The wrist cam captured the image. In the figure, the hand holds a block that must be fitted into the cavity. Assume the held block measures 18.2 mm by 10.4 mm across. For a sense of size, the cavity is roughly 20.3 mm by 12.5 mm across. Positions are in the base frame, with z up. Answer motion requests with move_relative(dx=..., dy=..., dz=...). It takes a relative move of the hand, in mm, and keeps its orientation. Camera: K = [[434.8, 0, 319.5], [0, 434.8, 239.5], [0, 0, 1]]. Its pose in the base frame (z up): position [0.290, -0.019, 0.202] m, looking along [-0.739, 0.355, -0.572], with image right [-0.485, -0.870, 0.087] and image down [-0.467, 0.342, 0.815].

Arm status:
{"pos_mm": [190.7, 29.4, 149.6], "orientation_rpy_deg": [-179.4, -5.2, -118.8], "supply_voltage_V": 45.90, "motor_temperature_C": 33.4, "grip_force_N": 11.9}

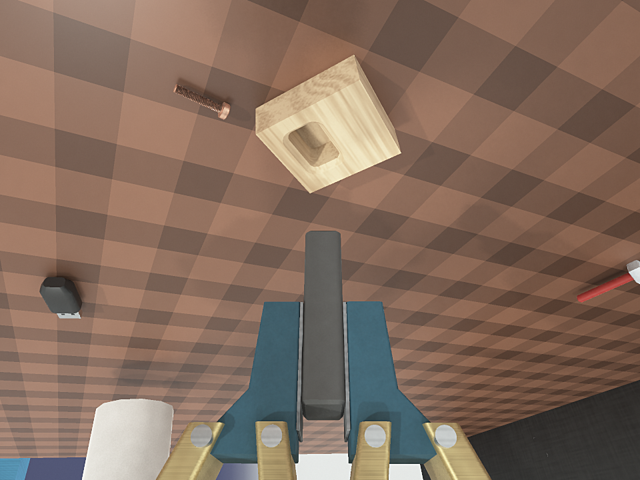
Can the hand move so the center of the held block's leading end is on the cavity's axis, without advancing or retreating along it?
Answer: move_relative(dx=0.0, dy=-1.0, dz=0.0)
